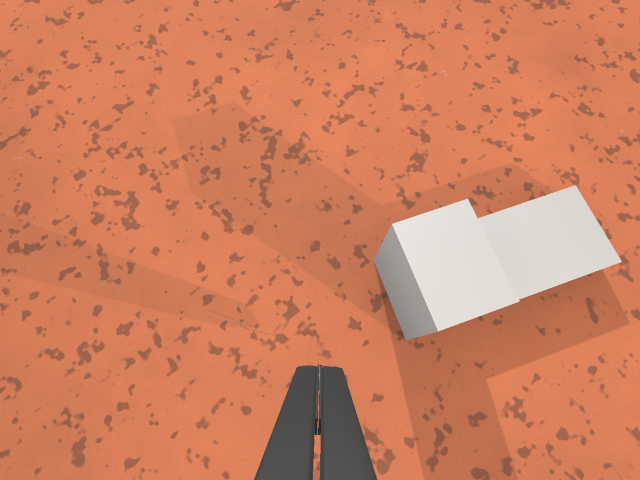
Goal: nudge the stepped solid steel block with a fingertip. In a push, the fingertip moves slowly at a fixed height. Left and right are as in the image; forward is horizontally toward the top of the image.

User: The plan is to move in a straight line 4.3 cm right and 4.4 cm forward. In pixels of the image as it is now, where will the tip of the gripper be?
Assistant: [432, 248]

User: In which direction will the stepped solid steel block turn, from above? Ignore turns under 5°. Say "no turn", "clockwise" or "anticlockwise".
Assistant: clockwise

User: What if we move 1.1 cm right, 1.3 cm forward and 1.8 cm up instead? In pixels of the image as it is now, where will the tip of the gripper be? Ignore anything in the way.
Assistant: [354, 328]

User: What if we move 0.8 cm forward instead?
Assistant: [319, 348]

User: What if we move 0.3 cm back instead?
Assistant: [319, 380]

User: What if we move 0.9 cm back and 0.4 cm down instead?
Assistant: [319, 399]
